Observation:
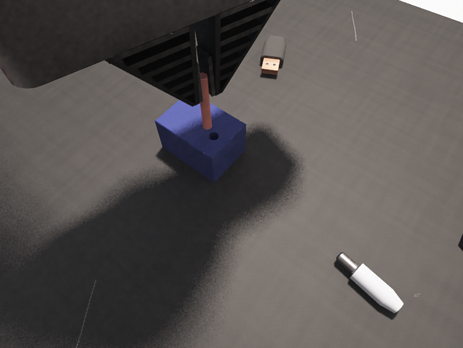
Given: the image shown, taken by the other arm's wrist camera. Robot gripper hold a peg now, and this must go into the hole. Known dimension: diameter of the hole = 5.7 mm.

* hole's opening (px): [213, 136]
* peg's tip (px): [207, 126]
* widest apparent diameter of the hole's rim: 10 px
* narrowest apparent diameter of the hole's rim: 8 px
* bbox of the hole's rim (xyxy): [208, 132, 218, 140]
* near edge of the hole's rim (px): [214, 140]
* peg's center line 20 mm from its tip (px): [204, 101]
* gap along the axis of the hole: 3.7 mm
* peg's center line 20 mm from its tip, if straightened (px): [204, 101]
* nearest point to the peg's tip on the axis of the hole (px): [213, 132]

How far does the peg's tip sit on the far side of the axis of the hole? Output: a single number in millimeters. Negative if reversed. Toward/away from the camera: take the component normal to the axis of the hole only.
4.4

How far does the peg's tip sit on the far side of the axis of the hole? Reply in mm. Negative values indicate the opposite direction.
4.4
